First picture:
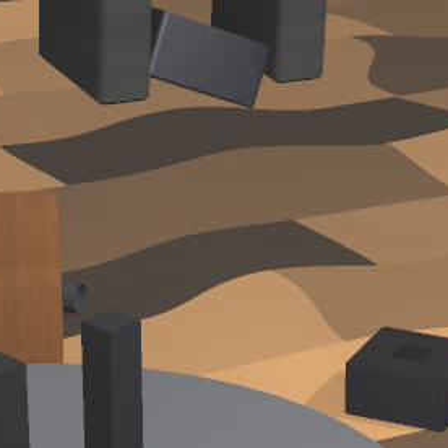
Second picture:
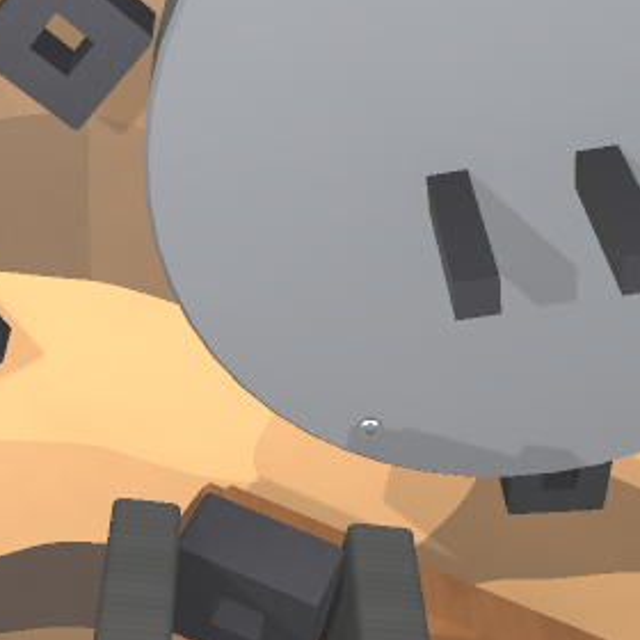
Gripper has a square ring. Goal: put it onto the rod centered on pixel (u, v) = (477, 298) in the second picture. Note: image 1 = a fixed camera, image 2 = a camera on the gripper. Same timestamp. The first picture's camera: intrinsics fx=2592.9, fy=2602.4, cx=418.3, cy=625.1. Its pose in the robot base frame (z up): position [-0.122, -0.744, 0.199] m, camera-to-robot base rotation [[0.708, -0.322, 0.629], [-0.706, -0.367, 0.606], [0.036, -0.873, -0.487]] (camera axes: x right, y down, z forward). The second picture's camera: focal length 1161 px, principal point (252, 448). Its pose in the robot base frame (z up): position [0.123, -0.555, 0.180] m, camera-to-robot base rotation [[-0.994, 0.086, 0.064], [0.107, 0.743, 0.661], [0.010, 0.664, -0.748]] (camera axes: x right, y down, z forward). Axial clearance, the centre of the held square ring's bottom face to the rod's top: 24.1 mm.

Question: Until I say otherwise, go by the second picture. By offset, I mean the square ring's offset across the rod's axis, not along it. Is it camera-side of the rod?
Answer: No.
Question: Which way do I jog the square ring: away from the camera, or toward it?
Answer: toward
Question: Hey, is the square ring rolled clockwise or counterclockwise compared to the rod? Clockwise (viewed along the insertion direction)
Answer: Clockwise
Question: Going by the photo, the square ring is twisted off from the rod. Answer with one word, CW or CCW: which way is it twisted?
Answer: CW
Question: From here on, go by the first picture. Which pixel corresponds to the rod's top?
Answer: (110, 320)
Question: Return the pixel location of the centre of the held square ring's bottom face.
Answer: (172, 83)
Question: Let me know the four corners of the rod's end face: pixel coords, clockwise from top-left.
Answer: (80, 320), (111, 309), (141, 320), (109, 332)
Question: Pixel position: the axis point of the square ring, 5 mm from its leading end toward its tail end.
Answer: (181, 52)
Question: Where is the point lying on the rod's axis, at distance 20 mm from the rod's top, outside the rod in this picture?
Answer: (107, 190)
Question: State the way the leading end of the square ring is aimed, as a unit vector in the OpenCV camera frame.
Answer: [-0.29, 0.94, 0.16]
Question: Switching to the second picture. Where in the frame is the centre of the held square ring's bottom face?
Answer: (266, 562)
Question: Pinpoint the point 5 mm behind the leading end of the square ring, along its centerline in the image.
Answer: (252, 590)
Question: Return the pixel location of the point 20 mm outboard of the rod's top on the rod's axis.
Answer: (502, 391)
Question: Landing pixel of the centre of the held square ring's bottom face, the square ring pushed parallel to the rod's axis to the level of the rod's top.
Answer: (263, 443)
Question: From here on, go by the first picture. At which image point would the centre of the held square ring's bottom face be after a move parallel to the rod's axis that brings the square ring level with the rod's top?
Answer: (173, 230)
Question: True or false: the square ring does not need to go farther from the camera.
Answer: True
